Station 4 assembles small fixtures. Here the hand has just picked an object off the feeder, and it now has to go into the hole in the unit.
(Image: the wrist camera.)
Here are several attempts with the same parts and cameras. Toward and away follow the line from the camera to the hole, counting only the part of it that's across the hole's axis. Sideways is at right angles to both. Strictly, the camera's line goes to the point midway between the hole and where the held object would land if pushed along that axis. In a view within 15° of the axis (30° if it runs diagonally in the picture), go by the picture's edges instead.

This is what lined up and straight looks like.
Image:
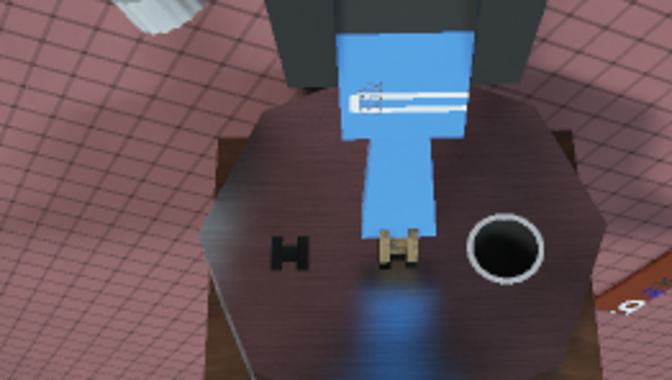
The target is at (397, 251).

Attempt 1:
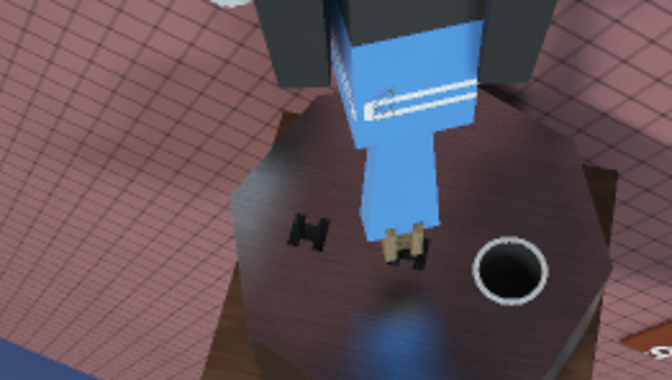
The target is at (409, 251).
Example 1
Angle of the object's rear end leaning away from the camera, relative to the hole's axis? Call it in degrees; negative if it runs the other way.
0
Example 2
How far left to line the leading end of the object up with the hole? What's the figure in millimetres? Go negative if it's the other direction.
-1.9
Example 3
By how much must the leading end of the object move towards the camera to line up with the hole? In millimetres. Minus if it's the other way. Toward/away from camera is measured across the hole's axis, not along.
-3.6
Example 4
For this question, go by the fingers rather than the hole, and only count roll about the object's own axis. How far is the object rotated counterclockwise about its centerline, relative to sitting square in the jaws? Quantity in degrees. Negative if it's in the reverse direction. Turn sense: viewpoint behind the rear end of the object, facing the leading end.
13
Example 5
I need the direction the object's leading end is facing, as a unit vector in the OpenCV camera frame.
[0.01, 0.58, 0.81]

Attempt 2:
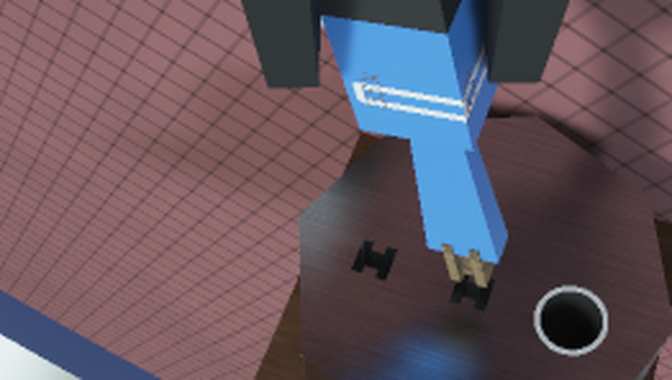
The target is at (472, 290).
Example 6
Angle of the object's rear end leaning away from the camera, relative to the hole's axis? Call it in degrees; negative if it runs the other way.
3
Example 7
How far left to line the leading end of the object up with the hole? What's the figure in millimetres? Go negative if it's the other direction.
-0.3
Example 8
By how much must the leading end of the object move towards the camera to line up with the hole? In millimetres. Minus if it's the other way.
-2.2
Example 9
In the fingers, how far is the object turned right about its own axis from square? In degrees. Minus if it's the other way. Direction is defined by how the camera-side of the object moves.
-22
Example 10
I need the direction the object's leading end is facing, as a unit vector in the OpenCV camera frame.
[0.20, 0.65, 0.74]

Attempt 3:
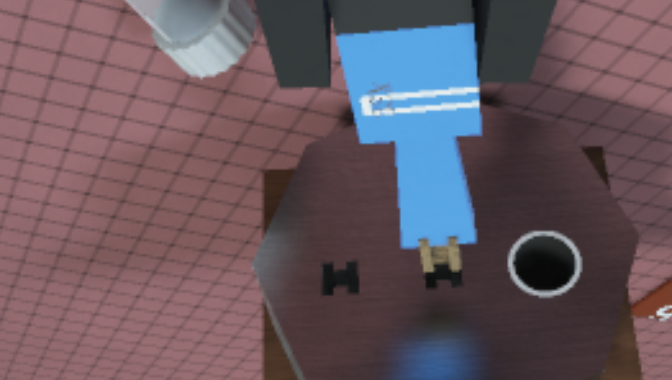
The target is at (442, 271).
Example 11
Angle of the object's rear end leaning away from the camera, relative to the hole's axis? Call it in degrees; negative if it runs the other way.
1
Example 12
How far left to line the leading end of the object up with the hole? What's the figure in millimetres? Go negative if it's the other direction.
-0.2
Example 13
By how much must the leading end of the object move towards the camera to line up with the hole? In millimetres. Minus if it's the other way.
-3.6
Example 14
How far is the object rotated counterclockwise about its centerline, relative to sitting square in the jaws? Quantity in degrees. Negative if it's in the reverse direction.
0
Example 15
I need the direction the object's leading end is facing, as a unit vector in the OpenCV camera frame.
[0.12, 0.62, 0.78]

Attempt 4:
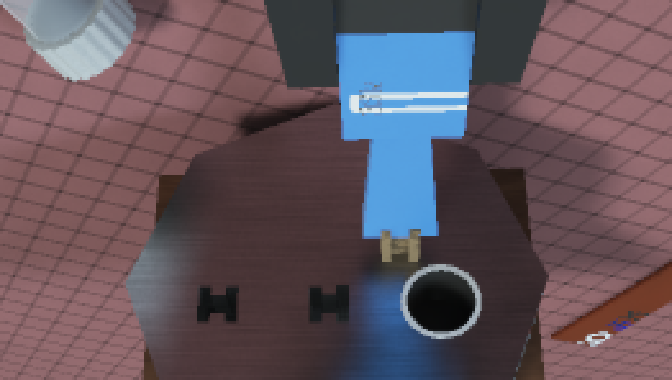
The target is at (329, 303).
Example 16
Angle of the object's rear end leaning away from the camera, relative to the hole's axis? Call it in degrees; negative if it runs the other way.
0
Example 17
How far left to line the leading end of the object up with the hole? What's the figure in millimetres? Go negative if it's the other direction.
13.4
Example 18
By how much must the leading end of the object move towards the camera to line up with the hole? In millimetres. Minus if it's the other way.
11.1
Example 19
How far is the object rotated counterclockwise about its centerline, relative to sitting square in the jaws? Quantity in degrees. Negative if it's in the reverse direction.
0
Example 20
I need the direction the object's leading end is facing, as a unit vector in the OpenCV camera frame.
[0.01, 0.59, 0.81]

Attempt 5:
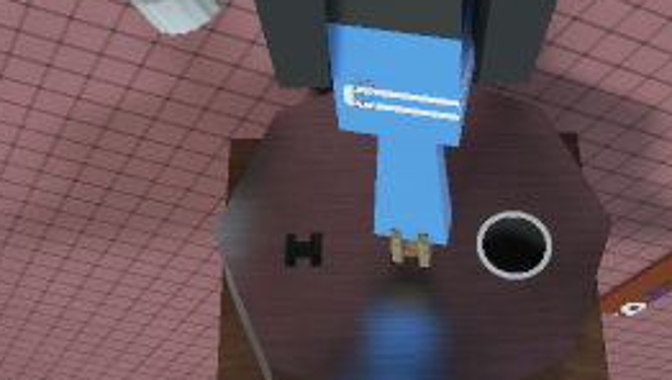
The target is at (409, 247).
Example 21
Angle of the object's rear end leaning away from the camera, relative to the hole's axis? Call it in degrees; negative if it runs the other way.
0
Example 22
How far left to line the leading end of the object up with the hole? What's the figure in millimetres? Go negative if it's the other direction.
0.9
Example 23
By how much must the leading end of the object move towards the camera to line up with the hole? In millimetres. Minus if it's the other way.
-3.5
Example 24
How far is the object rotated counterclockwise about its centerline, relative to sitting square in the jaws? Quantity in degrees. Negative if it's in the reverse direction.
-13
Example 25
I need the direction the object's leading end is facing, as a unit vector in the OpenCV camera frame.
[0.05, 0.60, 0.80]

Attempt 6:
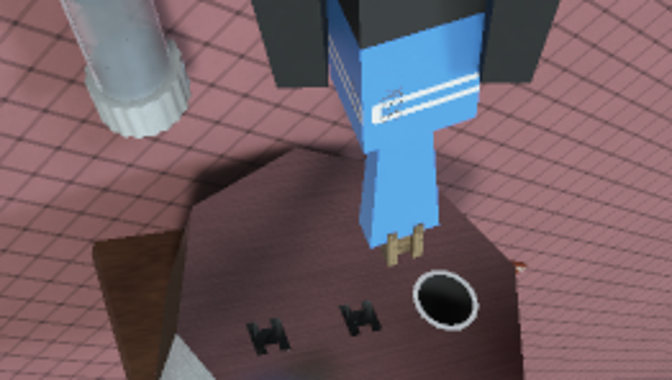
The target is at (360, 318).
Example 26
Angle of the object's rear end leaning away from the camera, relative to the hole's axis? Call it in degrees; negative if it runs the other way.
-15
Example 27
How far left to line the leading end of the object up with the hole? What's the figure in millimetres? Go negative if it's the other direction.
-1.1
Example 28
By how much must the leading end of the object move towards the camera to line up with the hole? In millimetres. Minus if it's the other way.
0.9
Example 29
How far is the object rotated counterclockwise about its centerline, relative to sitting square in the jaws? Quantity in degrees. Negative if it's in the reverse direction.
20
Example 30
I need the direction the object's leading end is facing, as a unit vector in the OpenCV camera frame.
[0.01, 0.59, 0.80]

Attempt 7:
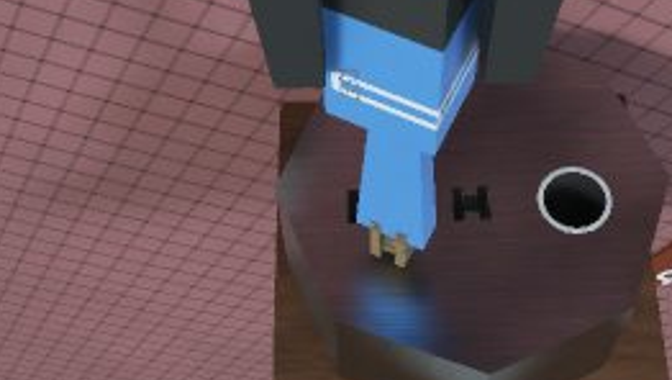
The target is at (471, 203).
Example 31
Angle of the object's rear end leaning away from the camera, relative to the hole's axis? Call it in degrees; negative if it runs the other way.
0
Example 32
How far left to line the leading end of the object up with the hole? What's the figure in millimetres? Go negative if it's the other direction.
-13.7
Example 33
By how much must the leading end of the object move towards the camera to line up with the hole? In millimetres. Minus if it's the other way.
-12.0
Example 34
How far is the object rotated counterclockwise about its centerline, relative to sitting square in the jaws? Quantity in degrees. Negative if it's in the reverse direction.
-27
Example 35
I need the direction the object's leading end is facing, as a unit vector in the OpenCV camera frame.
[0.00, 0.59, 0.80]
